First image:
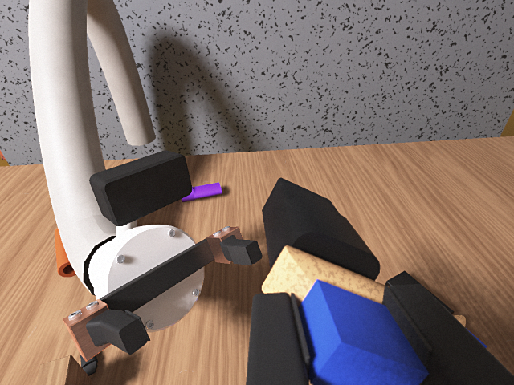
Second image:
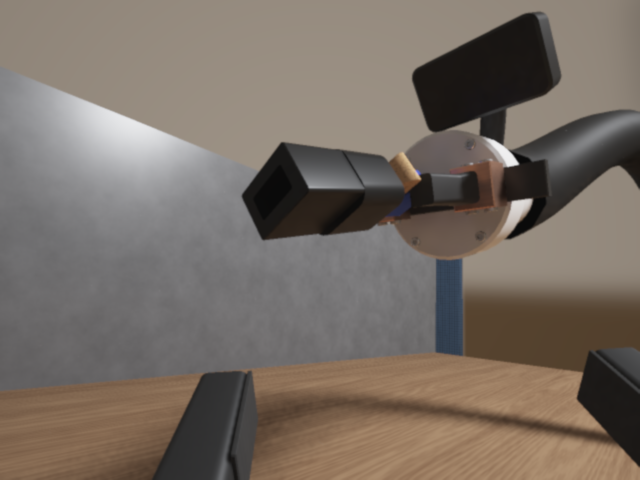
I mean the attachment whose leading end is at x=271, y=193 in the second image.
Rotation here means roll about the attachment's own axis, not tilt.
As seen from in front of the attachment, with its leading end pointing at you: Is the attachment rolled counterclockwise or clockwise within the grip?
counterclockwise
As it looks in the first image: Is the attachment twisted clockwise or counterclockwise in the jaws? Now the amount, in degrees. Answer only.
clockwise, 28 degrees
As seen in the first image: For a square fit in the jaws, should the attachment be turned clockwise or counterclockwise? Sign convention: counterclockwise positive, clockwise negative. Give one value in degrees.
28
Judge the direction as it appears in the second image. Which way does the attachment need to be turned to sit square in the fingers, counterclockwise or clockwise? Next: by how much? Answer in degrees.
clockwise, 28 degrees
